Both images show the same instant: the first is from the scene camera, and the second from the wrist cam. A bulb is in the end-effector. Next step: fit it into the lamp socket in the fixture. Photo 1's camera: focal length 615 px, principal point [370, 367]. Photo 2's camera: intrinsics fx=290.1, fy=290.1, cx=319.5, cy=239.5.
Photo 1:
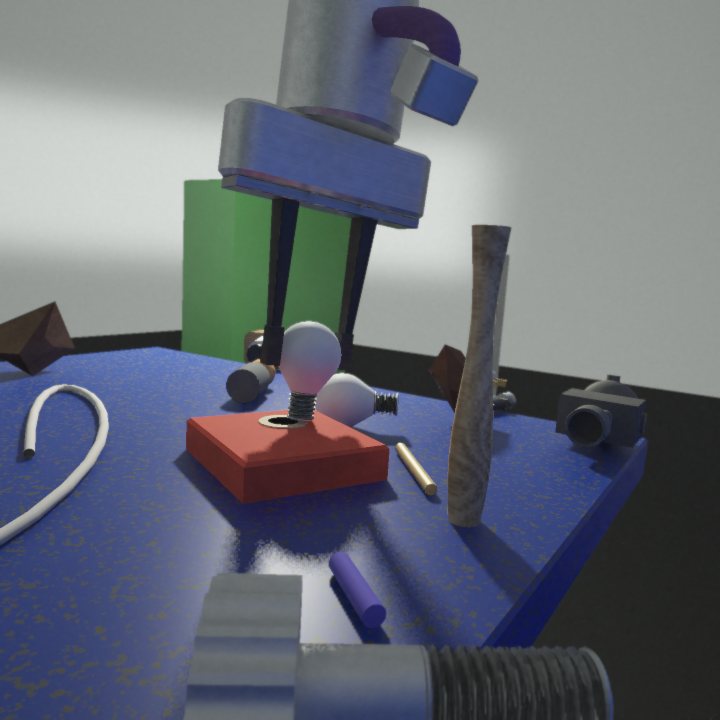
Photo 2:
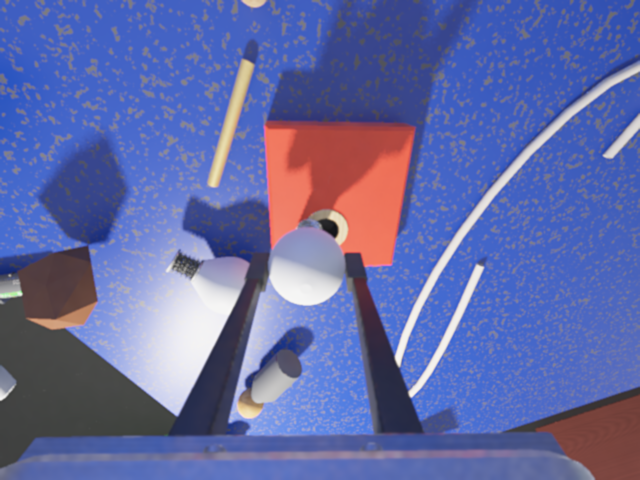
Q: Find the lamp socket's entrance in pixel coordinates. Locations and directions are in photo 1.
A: [283, 420]
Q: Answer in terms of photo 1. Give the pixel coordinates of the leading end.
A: [300, 418]
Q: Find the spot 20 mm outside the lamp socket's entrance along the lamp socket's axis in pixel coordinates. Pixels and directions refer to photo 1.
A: [284, 388]
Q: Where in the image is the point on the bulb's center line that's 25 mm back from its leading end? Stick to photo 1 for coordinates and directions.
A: [305, 377]
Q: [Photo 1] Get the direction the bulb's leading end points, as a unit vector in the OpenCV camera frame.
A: [-0.14, 0.98, 0.11]
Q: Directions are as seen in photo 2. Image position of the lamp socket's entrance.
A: [325, 231]
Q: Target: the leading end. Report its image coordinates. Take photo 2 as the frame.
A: [309, 230]
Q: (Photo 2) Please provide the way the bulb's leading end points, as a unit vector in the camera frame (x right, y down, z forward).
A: [-0.01, -0.48, 0.88]
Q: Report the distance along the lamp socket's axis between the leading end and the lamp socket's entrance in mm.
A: 0.9 mm
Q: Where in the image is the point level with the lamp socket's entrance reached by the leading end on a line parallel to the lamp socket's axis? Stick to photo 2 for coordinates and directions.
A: [308, 229]
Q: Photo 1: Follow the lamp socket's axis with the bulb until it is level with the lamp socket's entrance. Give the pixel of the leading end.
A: [300, 419]
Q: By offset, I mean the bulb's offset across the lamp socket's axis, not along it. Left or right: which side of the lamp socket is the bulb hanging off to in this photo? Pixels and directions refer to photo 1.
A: right
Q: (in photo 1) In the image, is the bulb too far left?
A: No
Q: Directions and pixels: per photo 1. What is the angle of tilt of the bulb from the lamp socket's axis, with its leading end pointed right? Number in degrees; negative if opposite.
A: -5
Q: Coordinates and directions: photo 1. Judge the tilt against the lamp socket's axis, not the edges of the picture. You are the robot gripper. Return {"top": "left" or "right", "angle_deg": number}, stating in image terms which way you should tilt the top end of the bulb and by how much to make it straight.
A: {"top": "left", "angle_deg": 5}
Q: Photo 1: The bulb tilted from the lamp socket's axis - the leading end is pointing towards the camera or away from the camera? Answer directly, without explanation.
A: Towards
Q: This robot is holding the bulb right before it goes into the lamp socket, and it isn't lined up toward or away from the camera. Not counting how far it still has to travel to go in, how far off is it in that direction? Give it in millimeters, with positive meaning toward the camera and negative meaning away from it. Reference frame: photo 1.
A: -3.5 mm
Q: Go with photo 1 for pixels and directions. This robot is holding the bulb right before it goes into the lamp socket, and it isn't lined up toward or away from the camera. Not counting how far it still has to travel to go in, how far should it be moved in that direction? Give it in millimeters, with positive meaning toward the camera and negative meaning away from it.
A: +3.5 mm
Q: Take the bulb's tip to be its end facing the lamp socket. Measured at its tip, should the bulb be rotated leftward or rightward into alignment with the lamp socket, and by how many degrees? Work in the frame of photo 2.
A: Leftward, 6°
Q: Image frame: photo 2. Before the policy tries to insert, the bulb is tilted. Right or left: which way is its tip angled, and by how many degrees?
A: Right, 6 degrees
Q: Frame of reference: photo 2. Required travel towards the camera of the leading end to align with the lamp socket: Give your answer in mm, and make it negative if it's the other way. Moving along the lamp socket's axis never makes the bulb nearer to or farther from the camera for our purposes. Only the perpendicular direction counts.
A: -3.5
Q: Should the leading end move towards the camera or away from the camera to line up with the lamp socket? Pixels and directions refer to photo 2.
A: Away
